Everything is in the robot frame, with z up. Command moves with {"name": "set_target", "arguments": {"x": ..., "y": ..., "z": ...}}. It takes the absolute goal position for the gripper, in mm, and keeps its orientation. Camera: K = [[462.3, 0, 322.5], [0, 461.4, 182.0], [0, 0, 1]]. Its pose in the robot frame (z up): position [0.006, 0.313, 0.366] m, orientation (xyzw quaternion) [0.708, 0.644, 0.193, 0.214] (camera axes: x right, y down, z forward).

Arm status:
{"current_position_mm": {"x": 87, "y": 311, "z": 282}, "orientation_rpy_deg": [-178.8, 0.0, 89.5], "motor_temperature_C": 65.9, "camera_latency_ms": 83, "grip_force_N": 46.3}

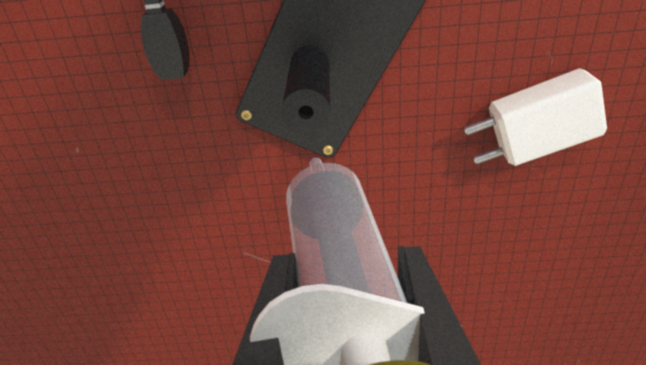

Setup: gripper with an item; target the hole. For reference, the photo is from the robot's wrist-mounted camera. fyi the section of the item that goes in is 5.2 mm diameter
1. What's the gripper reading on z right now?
282

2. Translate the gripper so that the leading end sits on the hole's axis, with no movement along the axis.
{"name": "set_target", "arguments": {"x": 80, "y": 308, "z": 282}}
